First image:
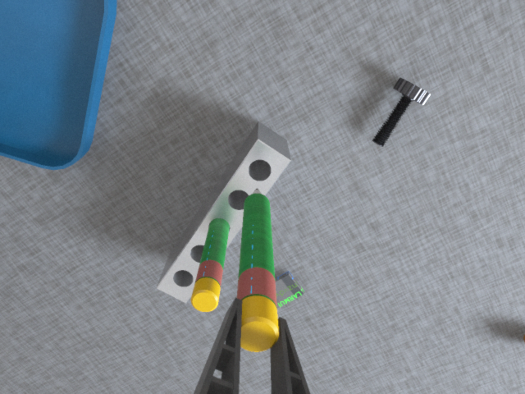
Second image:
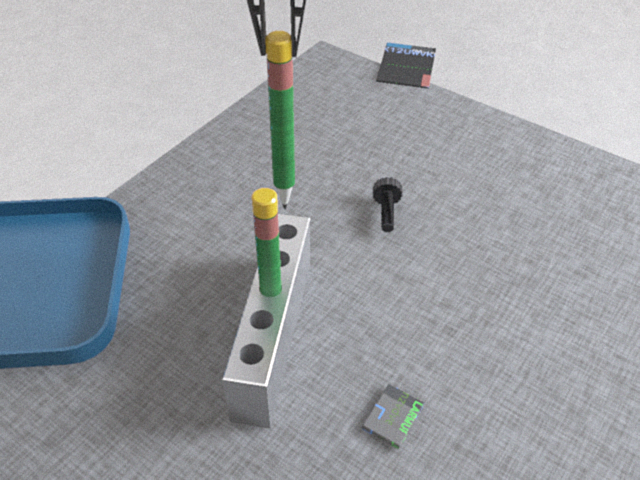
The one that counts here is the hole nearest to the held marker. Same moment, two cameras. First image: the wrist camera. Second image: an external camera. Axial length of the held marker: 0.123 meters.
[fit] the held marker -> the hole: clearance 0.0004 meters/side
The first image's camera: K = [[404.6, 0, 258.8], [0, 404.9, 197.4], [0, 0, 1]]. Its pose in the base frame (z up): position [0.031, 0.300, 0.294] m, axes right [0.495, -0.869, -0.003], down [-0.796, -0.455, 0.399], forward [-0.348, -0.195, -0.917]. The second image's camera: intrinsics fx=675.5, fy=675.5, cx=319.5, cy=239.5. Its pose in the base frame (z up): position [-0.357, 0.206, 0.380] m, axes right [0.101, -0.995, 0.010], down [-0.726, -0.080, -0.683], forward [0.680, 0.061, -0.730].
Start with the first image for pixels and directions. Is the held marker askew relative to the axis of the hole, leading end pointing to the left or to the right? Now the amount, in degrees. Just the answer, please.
0 degrees
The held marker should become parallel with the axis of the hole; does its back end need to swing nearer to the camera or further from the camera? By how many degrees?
Further, 1 degree
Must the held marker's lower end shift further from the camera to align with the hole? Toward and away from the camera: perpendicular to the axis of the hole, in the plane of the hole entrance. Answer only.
No
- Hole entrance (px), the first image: [259, 170]
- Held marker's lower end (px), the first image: [257, 189]
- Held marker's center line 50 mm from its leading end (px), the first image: [256, 228]
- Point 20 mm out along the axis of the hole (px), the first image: [259, 181]
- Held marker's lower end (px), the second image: [285, 208]
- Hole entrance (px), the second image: [286, 231]
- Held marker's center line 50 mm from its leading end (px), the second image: [282, 147]
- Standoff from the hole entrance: 25 mm
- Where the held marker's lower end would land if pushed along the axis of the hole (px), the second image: [286, 235]
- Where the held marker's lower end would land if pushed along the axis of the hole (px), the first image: [257, 174]
